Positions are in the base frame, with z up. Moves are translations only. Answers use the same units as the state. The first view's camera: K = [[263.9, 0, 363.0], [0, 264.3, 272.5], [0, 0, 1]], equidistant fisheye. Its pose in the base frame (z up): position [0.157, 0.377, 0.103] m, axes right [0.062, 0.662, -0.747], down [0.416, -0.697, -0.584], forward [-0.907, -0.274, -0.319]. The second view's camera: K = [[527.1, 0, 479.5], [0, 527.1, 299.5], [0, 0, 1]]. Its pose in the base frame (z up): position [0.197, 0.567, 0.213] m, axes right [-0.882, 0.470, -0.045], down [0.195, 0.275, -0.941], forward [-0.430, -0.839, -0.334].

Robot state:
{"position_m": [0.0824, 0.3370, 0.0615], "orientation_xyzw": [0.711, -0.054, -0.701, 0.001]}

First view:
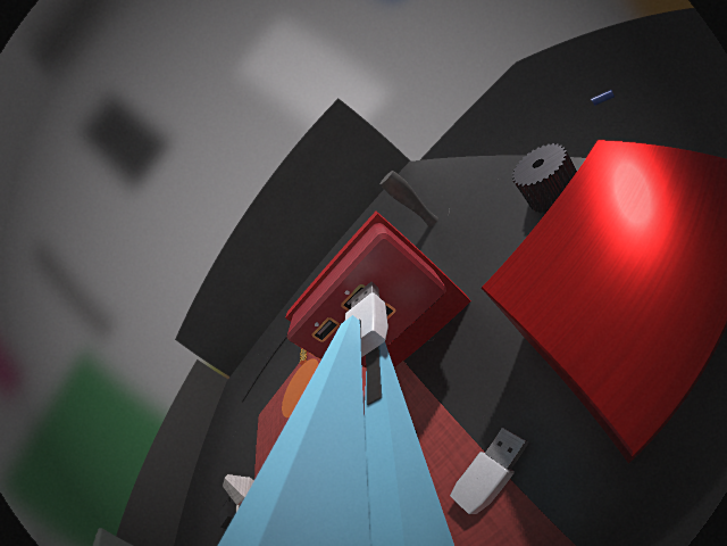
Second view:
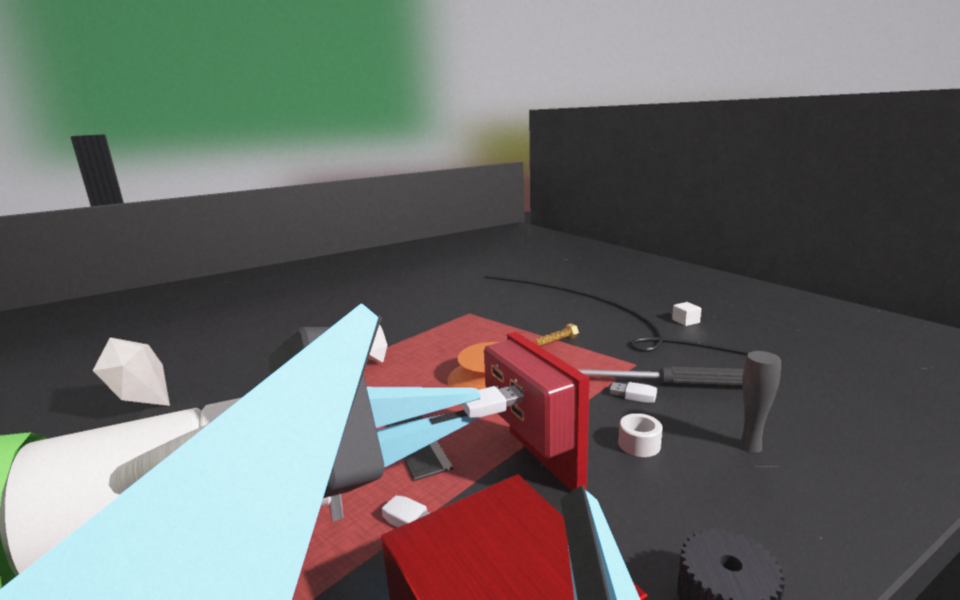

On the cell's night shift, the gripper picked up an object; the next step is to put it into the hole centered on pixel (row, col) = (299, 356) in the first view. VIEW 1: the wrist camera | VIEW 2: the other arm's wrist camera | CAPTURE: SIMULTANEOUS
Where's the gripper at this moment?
[0.0824, 0.3370, 0.0615]
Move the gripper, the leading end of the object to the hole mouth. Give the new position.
[0.0808, 0.3315, 0.0616]
